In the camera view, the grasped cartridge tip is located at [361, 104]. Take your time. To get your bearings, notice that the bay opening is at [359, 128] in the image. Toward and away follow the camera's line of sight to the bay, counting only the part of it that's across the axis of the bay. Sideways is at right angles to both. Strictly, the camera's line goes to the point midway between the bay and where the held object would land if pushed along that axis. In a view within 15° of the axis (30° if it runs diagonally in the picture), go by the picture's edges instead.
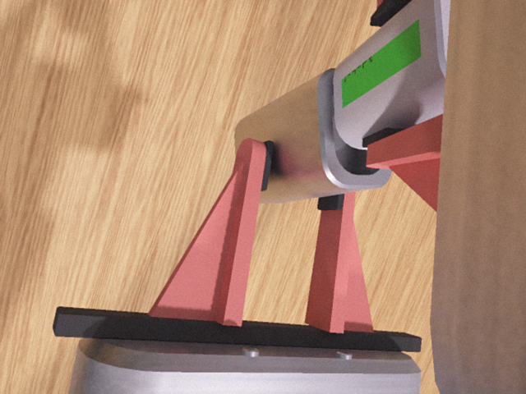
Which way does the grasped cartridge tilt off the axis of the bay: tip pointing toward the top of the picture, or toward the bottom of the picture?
Down

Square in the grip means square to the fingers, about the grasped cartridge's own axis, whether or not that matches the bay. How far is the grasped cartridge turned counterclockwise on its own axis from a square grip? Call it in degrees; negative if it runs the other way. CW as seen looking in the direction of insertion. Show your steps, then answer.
Across its tip, its midline runs from [359, 63] to [363, 147]
Square in the fingers, that would run from [360, 63] to [362, 147]
So it's rolled about 1° counterclockwise
Final answer: 1

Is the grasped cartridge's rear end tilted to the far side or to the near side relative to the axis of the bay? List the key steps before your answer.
Tip at [361, 104]
30 mm back along its center line: [440, 55]
If it were straight, that would be at [457, 65]
The difference has a component of 11.8 px to the near side
At about 2.8 px/mm, that's 11.8 / 2.8 = 4.2 mm
Its rear end leans asin(4.2 / 30) = 8° that way, so its tip points to the far side
Final answer: Near side

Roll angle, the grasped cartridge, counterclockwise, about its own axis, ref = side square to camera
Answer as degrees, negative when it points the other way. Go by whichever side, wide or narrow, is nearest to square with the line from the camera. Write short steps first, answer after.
Across its tip, its midline runs from [359, 63] to [363, 147]
Square to the camera, that would run from [338, 66] to [383, 142]
So it's rolled about 33° clockwise
Final answer: -33

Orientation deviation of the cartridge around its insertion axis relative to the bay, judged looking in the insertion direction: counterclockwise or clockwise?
clockwise

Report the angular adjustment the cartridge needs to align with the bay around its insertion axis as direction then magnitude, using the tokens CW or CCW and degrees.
CCW 4

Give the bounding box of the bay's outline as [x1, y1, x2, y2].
[331, 82, 384, 175]

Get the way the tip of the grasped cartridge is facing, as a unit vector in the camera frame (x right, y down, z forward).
[-0.34, 0.14, 0.93]

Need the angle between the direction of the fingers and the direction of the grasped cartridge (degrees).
17 degrees

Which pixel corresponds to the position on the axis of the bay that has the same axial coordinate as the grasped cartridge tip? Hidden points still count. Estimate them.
[364, 126]

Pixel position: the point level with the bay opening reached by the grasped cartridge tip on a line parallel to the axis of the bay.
[355, 107]
